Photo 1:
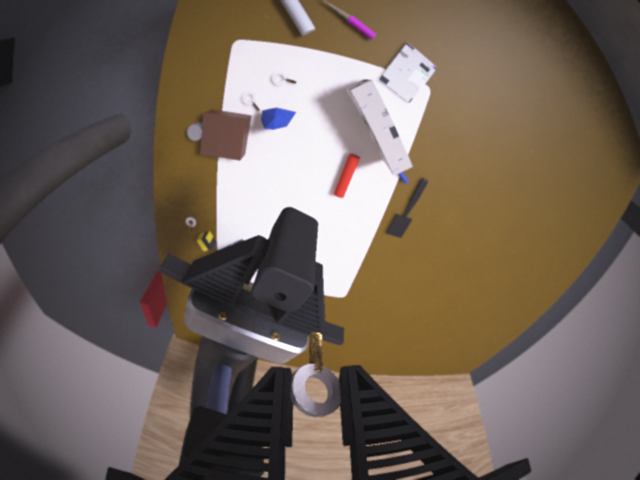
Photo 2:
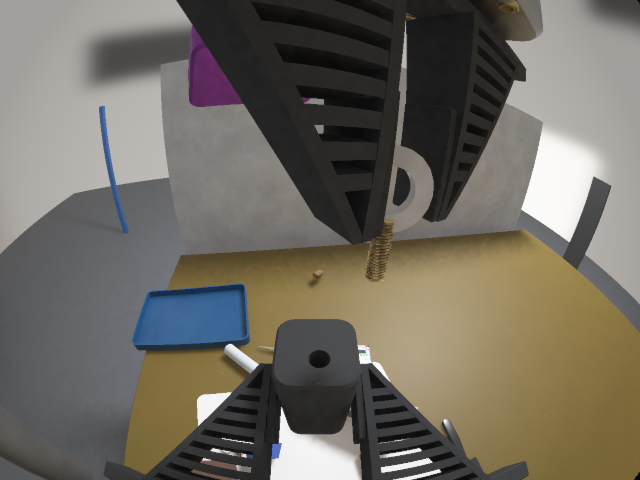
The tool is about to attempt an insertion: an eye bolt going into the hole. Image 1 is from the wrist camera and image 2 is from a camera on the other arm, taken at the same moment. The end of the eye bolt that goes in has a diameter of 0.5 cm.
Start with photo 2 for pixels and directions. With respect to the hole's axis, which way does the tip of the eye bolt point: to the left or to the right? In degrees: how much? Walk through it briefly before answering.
Tip at (373, 276)
30 mm back along its center line: (395, 149)
If it were straight, that would be at (390, 149)
The difference has a component of 5.8 px to the right
At about 5.15 px/mm, that's 5.8 / 5.15 = 1.1 mm
Its back end leans asin(1.1 / 30) = 2° that way, so its tip points to the left
Final answer: Left, 2°
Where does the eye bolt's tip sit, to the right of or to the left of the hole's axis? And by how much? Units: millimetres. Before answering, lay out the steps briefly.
Tip at (373, 276), hole at (319, 358)
Gap along the axis ≈ 20.0 mm
Pushed straight in, it lands at (363, 328)
Its miss has a component of 39.7 px to the right
Scale that way ≈ 3.6 px/mm
Offset = 39.7 / 3.6 = 11.0 mm
Final answer: Right, 11.0 mm
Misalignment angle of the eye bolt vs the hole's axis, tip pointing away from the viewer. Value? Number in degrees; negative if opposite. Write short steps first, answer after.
Tip at (373, 276)
30 mm back along its center line: (395, 149)
If it were straight, that would be at (390, 149)
The difference has a component of 2.1 px away from the viewer
At about 1.08 px/mm, that's 2.1 / 1.08 = 1.9 mm
Its back end leans asin(1.9 / 30) = 4° that way, so its tip points toward the viewer
Final answer: -4
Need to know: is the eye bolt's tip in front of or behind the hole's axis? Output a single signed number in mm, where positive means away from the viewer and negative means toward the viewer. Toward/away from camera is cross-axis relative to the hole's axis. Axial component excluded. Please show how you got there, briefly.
Photo 2: tip at (373, 276), hole at (319, 358)
Photo 1: tip at (315, 335), hole at (280, 296)
Let g be the gap along the axis, d the offset away from photo 2's camera, and s the offset to the right in photo 2
s ≈ 11.0 mm
In photo 2 it looks 19.3 mm out along the axis: 0.52 g + 0.84 d - 0.13 s = 19.3
In photo 1 it looks 11.8 mm out along the axis: 0.78 g - 0.56 d + 0.29 s = 11.8
Solving: g = 19.9 mm, d = 12.4 mm
Final answer: 12.4
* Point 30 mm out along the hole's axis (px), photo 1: (268, 358)
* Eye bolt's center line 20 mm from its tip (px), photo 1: (316, 385)
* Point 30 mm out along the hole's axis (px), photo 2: (320, 271)
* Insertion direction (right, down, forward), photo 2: [0.00, 0.86, 0.51]
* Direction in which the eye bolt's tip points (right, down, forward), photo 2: [-0.05, 0.89, 0.46]
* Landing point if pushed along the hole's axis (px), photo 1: (317, 295)
